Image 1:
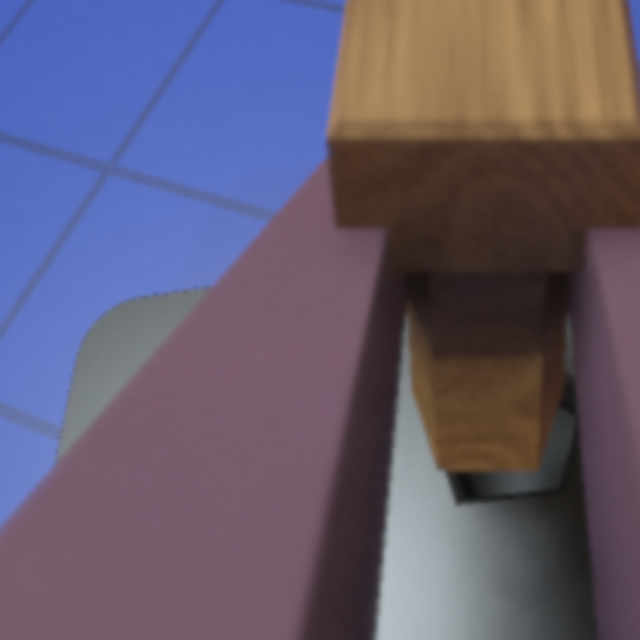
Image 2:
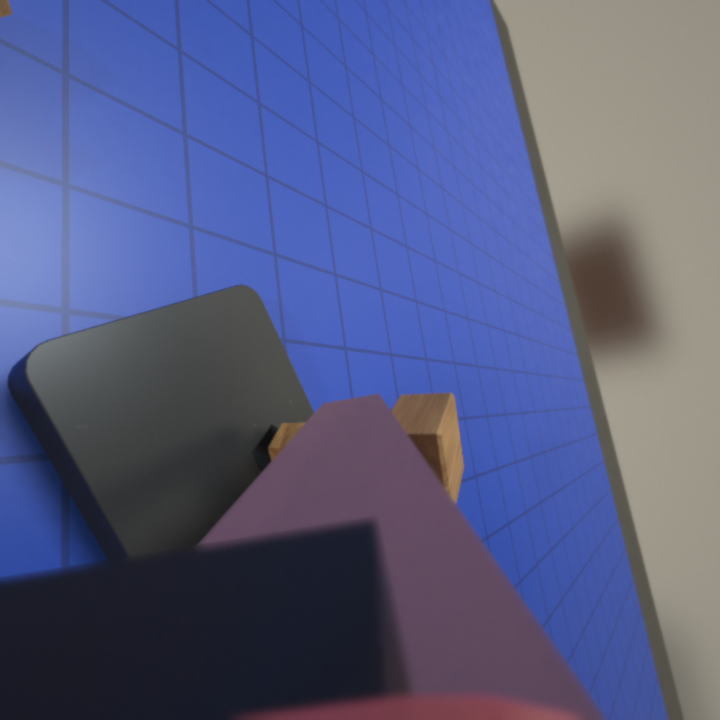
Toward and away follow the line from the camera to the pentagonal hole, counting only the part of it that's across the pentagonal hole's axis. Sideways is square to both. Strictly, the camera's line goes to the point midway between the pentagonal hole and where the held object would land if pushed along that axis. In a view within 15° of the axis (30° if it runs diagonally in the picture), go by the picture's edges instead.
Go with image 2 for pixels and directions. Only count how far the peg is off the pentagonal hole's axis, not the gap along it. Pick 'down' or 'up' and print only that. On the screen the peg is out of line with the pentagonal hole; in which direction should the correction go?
down
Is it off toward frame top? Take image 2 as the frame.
Yes
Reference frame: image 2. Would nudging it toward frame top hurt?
Yes
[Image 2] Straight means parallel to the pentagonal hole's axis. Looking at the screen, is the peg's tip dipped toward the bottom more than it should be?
No
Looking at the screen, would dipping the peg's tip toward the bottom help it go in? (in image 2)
Yes
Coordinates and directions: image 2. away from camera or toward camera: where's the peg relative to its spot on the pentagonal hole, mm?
toward camera, 1.1 mm
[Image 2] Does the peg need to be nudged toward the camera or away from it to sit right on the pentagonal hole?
Away from it
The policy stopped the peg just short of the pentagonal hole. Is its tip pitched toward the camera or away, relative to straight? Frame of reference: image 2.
Its tip is pitched toward the camera.
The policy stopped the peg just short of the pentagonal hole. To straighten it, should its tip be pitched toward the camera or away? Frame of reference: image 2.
Its tip should be pitched away from the camera.
